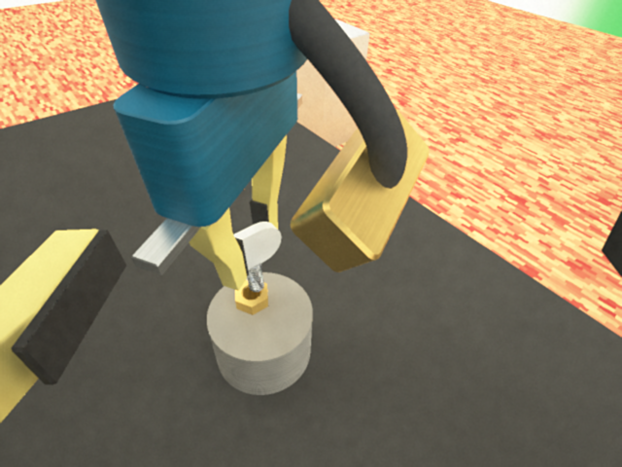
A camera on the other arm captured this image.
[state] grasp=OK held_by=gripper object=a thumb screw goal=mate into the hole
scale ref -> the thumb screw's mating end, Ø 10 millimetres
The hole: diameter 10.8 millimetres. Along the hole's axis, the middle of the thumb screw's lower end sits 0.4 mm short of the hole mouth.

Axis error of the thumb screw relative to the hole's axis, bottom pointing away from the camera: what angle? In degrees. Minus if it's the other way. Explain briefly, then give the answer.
If it were straight, the thumb screw would be seen about 39° from end-on
It's seen about 36° from end-on
Its rear end leans 39 - 36 = 3° closer to the camera, so its bottom points farther from the camera
So: 3
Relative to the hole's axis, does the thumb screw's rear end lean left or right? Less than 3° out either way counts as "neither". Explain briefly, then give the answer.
Bottom at [256, 285]
30 mm back along its center line: [251, 255]
If it were straight, that would be at [253, 253]
The difference has a component of 2.0 px left
At about 1.77 px/mm, that's 2.0 / 1.77 = 1.1 mm
Its rear end leans asin(1.1 / 30) = 2° that way, so its bottom points right
So: neither
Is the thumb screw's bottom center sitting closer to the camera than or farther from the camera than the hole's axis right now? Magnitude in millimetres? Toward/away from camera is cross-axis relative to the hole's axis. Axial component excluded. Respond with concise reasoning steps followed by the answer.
Bottom at [256, 285], hole at [251, 291]
Gap along the axis ≈ 0.4 mm
Pushed straight in, it lands at [256, 286]
Its miss has a component of 5.0 px farther from the camera
Scale that way ≈ 1.27 px/mm
Offset = 5.0 / 1.27 = 3.9 mm
So: Farther, 3.9 mm
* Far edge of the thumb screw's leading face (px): [255, 279]
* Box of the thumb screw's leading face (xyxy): [248, 279, 264, 292]
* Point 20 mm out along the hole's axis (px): [248, 270]
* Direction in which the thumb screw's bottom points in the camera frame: [-0.02, 0.67, 0.74]
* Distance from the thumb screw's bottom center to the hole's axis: 5.3 mm
